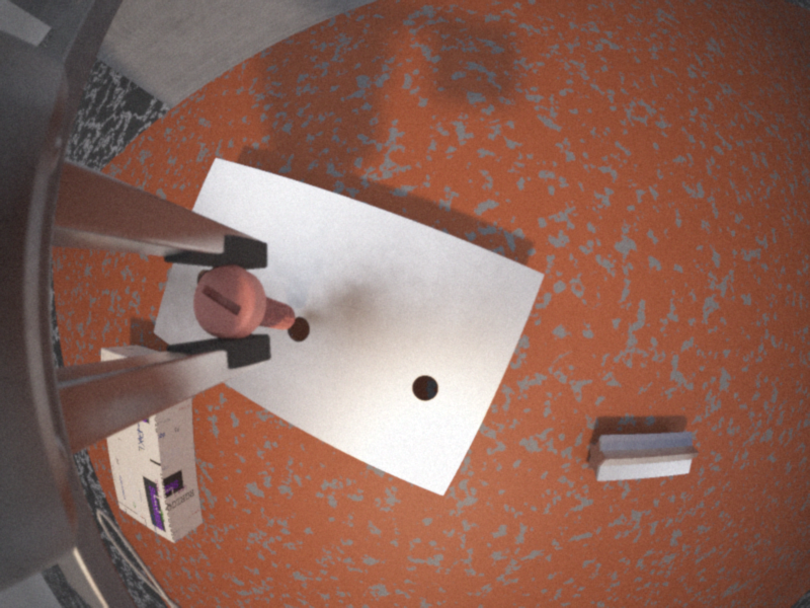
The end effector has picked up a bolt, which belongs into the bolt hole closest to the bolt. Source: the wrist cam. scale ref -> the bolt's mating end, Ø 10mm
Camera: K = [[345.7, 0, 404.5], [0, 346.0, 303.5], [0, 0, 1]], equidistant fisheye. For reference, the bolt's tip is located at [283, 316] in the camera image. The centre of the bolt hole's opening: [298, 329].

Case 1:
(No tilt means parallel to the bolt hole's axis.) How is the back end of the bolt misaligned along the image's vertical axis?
Tilted up
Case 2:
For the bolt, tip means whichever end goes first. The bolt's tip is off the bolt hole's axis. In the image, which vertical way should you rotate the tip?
Up
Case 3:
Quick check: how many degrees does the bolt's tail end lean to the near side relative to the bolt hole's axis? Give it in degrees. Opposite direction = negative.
+8
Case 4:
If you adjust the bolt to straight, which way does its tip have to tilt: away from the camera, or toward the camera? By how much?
Toward the camera, 8 degrees
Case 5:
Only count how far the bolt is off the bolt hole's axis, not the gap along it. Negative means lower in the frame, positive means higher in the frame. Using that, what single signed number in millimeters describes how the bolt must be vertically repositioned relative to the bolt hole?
-5.2 mm
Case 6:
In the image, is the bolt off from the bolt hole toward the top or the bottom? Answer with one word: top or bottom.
top
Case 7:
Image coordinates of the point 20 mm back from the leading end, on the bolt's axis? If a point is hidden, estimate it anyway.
[262, 311]
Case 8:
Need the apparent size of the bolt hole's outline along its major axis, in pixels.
26
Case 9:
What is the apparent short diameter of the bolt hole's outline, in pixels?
23
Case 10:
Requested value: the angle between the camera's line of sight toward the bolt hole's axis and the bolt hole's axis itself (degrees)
26
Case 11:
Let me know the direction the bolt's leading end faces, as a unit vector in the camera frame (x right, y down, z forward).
[0.00, 0.12, 0.99]
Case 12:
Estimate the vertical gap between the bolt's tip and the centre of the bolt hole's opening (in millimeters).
11.7
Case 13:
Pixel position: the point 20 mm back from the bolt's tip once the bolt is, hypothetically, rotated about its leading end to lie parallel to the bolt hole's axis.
[255, 317]
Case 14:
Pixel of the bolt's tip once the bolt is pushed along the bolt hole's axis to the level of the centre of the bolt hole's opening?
[296, 316]
